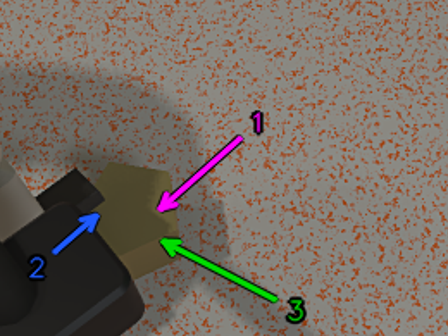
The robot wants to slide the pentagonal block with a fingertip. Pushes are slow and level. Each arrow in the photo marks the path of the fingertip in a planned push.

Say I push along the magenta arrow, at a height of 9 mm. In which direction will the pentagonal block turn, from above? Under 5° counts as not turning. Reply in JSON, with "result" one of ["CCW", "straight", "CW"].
{"result": "straight"}
